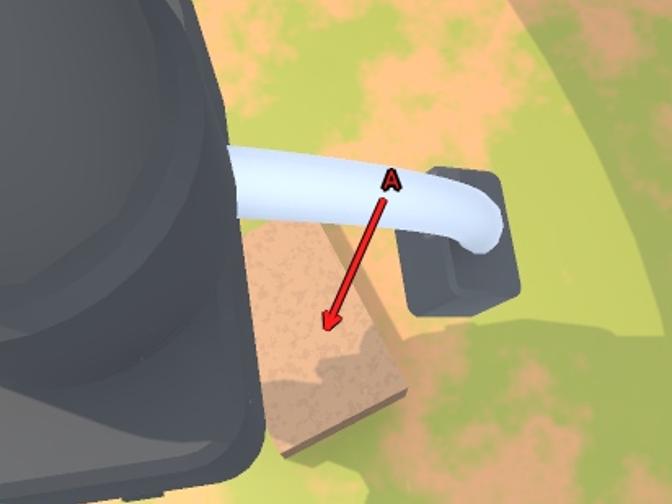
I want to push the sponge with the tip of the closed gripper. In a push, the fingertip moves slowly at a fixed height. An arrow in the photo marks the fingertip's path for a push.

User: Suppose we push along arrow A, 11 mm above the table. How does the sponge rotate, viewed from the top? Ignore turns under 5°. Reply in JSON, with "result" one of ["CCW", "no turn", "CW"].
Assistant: {"result": "CW"}
